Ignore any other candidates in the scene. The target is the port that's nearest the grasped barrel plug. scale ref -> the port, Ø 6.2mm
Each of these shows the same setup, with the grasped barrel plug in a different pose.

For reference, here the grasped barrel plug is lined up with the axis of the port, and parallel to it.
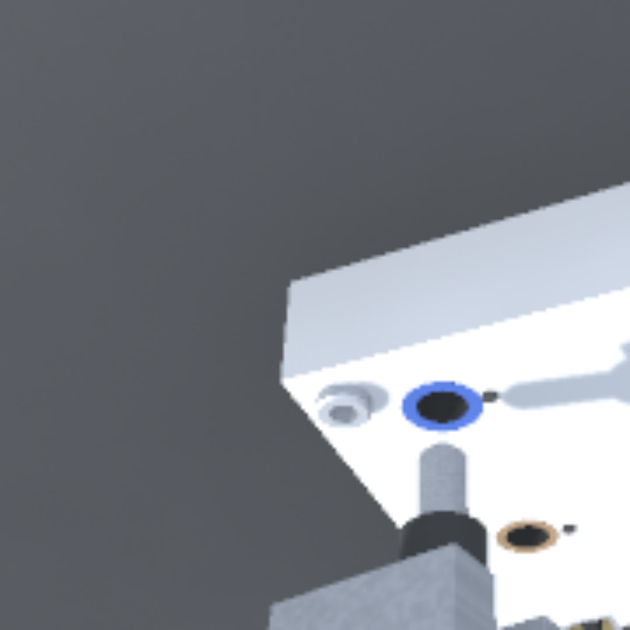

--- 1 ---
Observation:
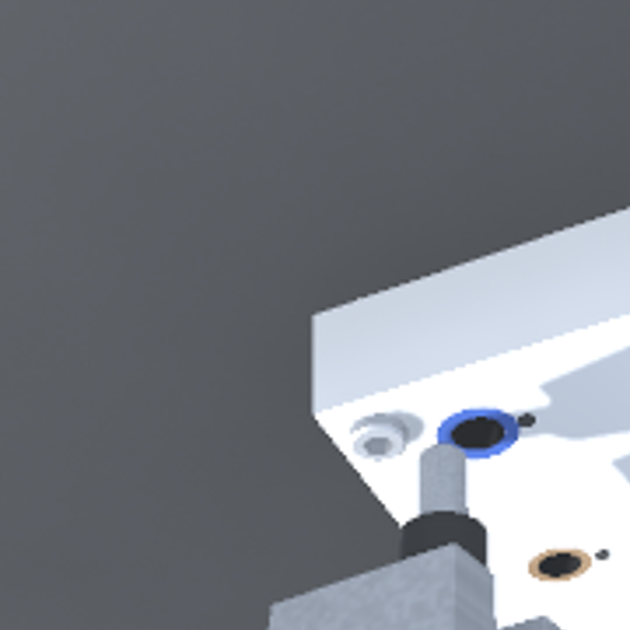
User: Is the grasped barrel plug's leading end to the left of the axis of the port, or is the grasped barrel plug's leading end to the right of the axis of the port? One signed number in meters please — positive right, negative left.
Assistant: -0.004
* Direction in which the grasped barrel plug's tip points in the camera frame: [0.00, -0.80, 0.59]
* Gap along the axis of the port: 0.002 m

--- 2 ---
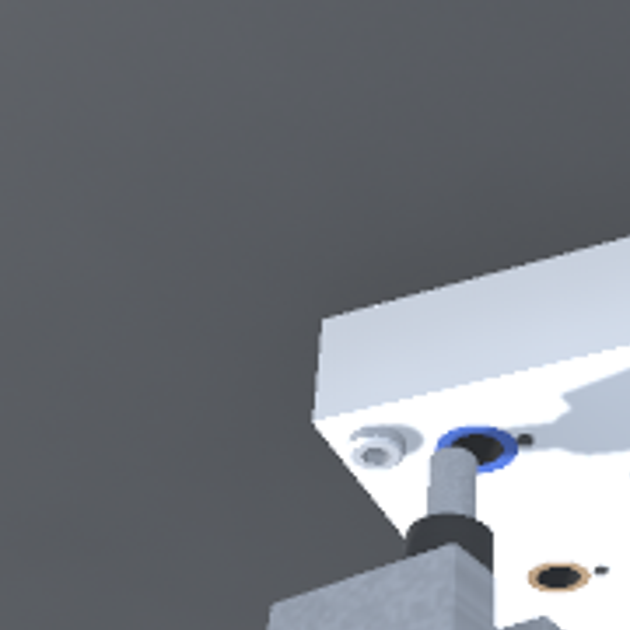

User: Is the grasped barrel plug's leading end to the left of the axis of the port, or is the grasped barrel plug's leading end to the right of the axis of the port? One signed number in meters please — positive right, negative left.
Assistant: -0.003
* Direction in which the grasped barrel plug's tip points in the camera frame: [0.05, -0.80, 0.60]
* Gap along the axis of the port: 0.001 m

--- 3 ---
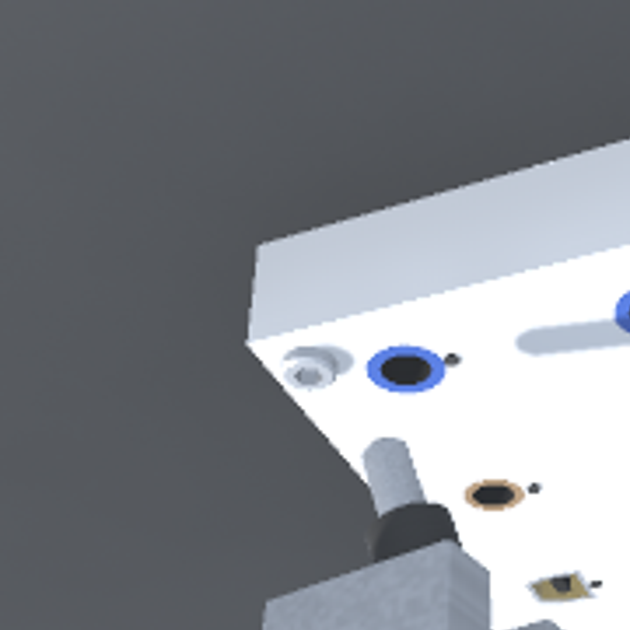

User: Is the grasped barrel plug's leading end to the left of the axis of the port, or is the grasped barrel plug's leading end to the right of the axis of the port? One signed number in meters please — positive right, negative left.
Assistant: -0.002
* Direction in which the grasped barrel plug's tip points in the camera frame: [-0.27, -0.78, 0.56]
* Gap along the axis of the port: 0.012 m
